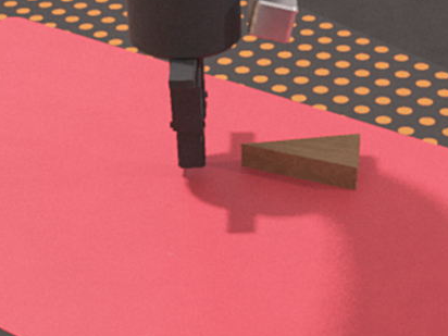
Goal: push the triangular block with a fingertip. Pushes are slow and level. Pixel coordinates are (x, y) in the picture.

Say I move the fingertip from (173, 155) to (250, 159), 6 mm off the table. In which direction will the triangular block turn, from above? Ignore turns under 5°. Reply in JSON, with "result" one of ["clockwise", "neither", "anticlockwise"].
{"result": "neither"}
